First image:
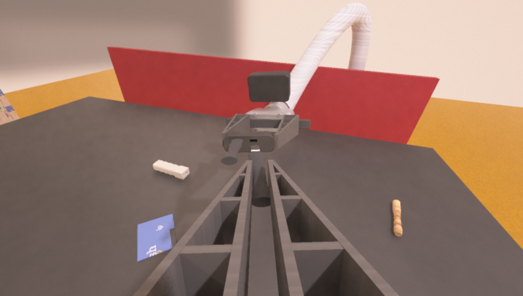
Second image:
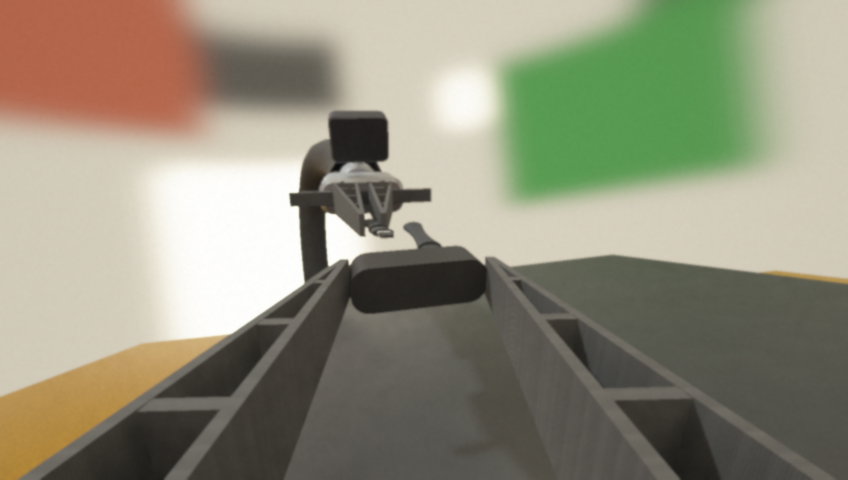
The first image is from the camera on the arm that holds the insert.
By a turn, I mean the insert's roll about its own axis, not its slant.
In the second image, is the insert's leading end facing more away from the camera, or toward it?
Toward
